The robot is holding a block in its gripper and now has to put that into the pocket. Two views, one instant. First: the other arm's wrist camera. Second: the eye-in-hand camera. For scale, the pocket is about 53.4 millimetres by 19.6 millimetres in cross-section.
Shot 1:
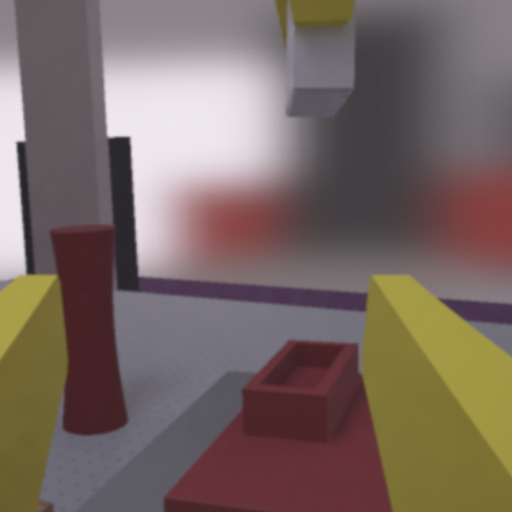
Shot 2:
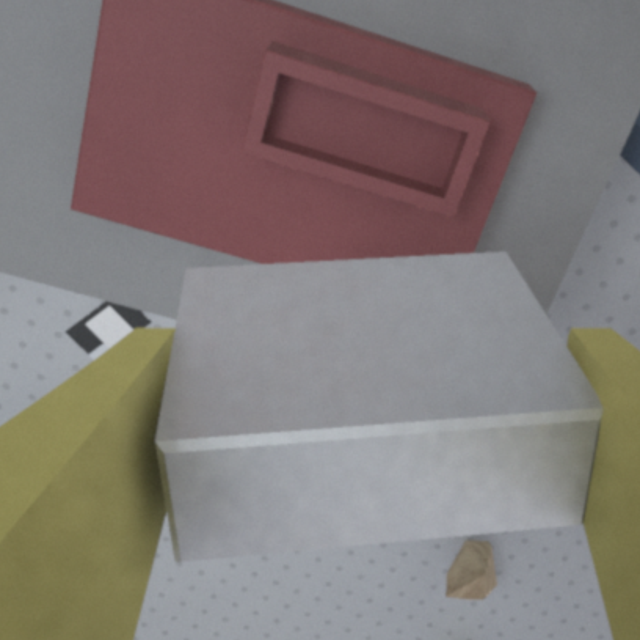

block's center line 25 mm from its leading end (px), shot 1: (317, 33)
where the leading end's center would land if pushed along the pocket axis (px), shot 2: (358, 158)

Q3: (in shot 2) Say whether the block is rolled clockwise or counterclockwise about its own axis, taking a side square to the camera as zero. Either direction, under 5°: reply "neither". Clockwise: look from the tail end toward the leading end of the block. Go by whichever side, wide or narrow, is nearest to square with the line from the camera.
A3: clockwise
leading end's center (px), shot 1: (316, 105)

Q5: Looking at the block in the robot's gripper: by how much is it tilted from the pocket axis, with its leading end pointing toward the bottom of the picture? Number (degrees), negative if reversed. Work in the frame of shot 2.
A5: -3

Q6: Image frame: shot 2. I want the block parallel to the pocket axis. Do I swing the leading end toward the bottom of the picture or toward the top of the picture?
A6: down
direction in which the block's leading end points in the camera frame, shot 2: [-0.13, -0.48, 0.87]

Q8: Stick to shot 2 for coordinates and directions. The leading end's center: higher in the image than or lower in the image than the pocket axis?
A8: lower
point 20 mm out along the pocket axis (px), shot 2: (363, 157)
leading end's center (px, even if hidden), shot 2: (349, 307)
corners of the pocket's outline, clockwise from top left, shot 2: (278, 72), (468, 132), (444, 198), (260, 142)
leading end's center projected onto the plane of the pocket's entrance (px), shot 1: (321, 364)
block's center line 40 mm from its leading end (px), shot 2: (381, 460)
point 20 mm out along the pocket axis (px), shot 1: (304, 310)
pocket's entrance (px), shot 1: (305, 363)
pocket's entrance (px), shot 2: (364, 137)
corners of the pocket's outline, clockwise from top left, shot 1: (296, 342), (345, 345), (315, 388), (258, 384)

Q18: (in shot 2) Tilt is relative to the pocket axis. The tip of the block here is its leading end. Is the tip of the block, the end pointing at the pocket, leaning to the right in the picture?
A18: No

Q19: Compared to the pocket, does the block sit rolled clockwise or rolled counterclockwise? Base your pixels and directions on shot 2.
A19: counterclockwise

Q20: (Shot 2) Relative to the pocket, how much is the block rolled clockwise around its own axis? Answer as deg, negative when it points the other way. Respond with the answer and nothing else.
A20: -17
